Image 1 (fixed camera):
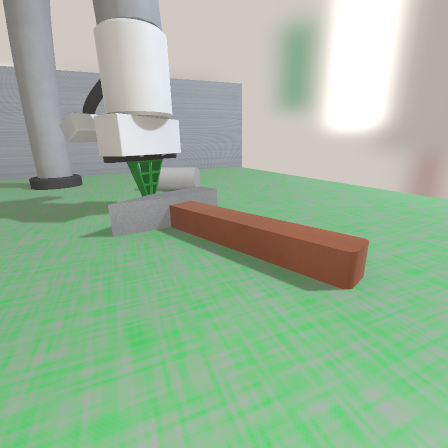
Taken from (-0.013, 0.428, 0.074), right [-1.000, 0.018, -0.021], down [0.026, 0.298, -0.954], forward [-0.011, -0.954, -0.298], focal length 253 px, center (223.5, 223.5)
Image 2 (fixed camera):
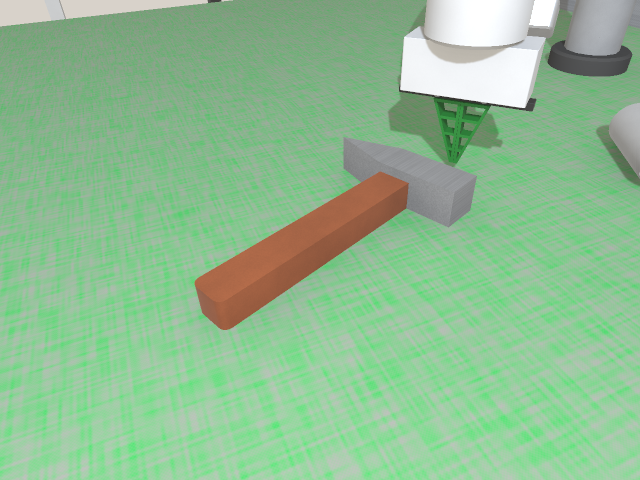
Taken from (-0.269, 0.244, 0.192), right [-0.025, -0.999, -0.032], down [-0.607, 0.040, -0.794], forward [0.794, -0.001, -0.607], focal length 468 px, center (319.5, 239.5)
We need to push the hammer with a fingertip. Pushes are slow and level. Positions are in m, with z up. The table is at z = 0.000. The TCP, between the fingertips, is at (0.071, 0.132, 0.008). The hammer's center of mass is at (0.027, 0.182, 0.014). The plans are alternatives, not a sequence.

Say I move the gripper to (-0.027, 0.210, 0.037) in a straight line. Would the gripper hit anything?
Yes.

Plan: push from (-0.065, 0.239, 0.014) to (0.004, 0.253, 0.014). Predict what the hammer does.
It slides, and turns clockwise by about 30° (seen from above).

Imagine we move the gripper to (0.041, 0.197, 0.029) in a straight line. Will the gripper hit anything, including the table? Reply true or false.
true

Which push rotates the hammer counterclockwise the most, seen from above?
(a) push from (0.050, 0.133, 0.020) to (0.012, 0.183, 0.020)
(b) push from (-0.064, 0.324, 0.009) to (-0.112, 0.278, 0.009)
(b)

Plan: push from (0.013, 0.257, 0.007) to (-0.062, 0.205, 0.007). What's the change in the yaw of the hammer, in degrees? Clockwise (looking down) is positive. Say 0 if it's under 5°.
-42

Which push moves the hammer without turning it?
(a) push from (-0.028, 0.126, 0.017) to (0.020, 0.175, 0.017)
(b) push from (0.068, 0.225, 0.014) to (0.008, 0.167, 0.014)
(a)

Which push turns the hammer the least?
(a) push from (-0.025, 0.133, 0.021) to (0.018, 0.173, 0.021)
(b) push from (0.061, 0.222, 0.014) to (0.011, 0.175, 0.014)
(a)

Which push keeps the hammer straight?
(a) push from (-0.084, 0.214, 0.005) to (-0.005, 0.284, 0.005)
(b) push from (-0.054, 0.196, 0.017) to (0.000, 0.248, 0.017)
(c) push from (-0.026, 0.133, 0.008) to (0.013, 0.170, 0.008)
(c)

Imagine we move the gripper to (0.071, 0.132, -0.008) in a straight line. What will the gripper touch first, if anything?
The table

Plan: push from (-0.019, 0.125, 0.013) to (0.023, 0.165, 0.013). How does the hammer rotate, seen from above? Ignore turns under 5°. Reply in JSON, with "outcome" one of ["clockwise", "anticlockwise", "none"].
{"outcome": "anticlockwise"}
